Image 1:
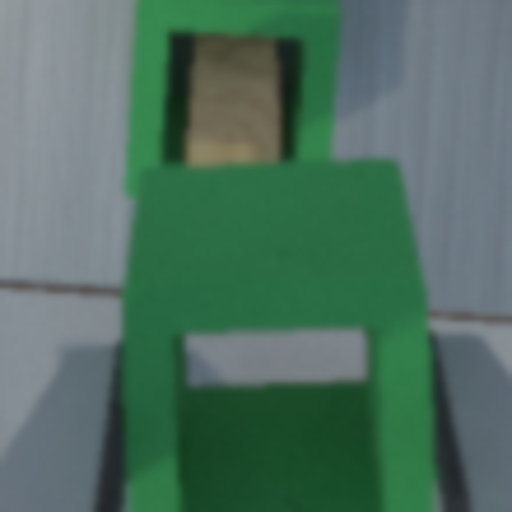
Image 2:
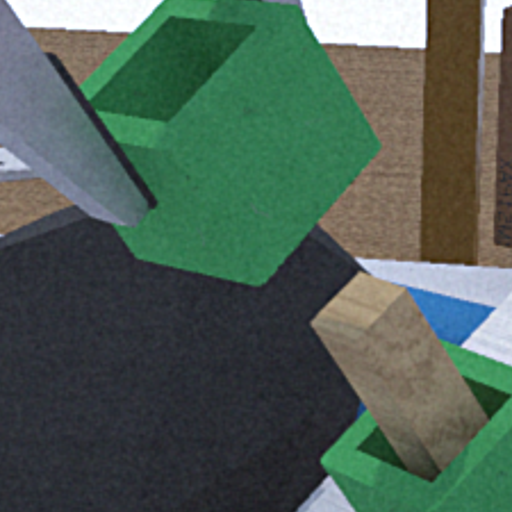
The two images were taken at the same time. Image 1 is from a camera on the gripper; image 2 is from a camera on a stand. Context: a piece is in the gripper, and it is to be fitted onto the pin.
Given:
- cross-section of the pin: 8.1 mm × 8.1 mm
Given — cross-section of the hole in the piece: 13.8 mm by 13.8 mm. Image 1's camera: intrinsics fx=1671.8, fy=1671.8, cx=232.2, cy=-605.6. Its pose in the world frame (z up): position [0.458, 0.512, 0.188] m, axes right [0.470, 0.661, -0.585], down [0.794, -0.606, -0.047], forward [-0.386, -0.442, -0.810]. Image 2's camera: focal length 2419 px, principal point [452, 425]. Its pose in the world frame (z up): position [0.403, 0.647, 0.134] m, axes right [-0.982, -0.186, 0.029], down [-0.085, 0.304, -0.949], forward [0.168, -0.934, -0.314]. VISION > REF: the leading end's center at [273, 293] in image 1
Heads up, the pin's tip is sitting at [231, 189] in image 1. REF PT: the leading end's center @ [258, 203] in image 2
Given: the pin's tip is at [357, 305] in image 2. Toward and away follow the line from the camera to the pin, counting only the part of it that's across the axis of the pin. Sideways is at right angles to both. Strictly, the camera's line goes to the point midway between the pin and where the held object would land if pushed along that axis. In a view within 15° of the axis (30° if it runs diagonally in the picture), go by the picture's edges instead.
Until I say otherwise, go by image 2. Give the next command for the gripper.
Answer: Turn the piece 6° clockwise, as seen from its back end. Shift the piece 3 mm to the right. Then push it straight on.
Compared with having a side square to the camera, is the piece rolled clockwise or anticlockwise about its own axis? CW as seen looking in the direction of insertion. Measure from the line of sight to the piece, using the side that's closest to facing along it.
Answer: anticlockwise
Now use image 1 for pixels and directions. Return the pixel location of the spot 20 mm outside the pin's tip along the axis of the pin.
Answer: [230, 311]
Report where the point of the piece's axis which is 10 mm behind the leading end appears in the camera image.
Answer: [276, 366]
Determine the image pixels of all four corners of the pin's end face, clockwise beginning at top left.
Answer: [188, 140], [280, 147], [274, 239], [182, 232]
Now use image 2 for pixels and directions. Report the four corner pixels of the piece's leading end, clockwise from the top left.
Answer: [255, 124], [386, 145], [261, 289], [133, 259]
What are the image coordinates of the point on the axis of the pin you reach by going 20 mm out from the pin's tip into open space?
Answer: [268, 167]
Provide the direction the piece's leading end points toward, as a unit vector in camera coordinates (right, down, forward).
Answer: [0.43, 0.67, 0.61]
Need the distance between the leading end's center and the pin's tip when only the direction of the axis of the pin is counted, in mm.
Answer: 18 mm
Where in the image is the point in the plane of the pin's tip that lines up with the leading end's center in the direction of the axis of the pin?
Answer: [341, 328]
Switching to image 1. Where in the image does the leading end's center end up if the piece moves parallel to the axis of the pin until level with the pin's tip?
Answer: [269, 184]
